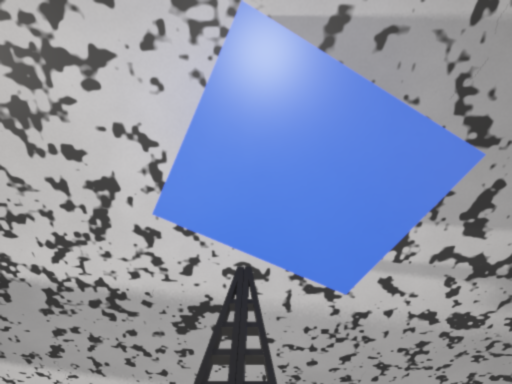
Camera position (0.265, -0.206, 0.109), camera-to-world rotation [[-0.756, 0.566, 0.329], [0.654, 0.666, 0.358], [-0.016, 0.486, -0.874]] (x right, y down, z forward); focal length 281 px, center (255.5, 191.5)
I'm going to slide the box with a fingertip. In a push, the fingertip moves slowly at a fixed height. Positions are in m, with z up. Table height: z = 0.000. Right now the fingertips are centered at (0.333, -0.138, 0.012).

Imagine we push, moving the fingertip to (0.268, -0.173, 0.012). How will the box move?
It slides, and turns counterclockwise by about 35° (seen from above).

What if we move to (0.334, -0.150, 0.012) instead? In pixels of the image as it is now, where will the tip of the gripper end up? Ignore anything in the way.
(224, 256)

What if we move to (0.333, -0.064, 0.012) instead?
(332, 344)

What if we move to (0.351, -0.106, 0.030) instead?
(259, 354)

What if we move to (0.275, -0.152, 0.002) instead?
(327, 167)
